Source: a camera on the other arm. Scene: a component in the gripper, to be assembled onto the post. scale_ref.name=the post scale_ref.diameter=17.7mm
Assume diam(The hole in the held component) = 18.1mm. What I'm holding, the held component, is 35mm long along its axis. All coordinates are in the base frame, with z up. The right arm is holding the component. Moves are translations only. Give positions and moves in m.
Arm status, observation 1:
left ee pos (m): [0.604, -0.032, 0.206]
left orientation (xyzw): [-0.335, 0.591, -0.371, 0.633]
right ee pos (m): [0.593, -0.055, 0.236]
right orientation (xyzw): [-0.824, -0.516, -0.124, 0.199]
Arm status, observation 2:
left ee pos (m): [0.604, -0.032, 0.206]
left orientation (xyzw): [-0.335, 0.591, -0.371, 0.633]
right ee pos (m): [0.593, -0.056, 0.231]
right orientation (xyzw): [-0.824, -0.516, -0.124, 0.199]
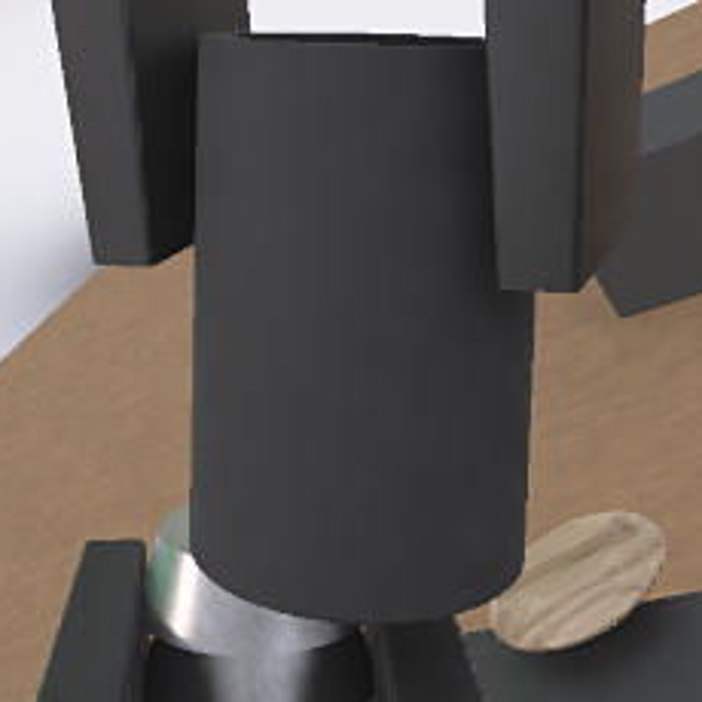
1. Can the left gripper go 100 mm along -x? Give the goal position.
[0.504, -0.032, 0.206]
